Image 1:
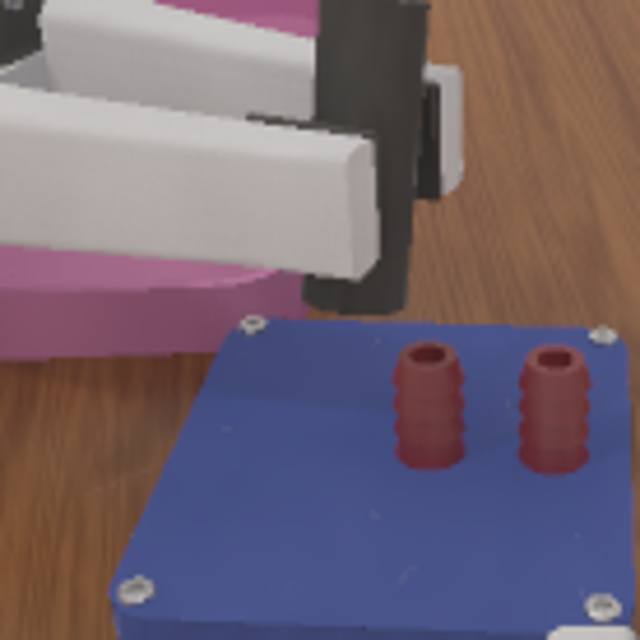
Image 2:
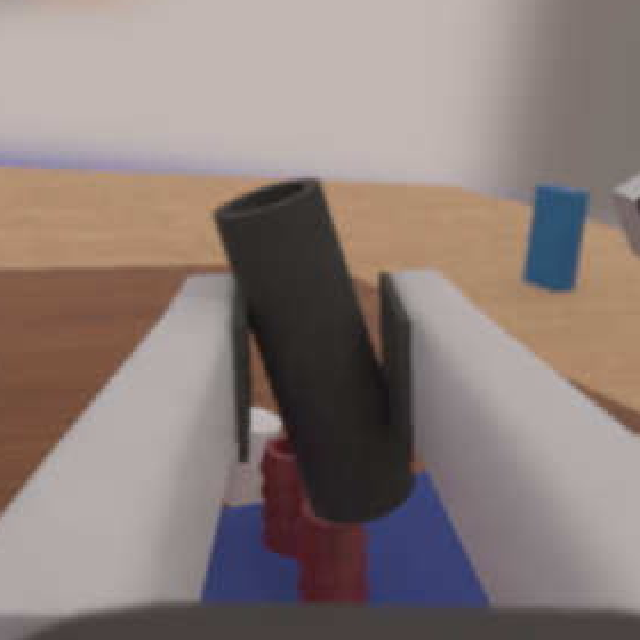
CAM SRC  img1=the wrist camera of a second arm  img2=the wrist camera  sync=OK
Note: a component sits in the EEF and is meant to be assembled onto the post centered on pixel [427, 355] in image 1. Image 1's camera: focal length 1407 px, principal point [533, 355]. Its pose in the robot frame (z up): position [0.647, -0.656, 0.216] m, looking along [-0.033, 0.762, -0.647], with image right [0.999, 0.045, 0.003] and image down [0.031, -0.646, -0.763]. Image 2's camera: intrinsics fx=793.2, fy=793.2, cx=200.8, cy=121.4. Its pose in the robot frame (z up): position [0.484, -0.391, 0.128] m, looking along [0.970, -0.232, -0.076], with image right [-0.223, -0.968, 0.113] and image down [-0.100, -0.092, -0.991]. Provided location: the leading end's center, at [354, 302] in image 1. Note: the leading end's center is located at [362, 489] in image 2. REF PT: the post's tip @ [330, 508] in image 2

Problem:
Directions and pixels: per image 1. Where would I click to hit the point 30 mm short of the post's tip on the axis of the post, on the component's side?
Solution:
[422, 208]

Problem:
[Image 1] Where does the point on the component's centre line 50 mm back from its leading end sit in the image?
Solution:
[373, 23]

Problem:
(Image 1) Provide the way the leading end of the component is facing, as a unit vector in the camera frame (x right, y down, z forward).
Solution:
[-0.10, 0.96, 0.28]

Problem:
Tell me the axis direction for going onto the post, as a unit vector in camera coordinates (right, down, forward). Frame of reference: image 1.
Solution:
[-0.01, 0.86, 0.51]

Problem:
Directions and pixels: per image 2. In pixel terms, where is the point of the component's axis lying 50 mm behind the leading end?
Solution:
[274, 221]

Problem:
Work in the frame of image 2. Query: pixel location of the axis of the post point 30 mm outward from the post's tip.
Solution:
[325, 358]

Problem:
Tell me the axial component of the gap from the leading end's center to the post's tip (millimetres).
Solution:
11.3 mm

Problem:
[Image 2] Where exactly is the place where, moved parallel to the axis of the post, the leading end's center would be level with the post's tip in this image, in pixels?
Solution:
[363, 549]

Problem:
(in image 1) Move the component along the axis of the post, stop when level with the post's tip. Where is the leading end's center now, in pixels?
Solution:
[357, 355]

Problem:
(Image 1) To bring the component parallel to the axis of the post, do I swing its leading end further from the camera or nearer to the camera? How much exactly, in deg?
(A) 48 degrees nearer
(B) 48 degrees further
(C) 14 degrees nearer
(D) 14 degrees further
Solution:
D

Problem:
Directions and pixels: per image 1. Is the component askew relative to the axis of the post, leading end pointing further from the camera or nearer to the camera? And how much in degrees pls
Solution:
nearer, 14 degrees

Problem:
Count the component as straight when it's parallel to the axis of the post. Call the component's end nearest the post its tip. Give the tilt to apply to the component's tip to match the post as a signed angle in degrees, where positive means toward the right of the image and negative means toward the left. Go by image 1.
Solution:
+7°
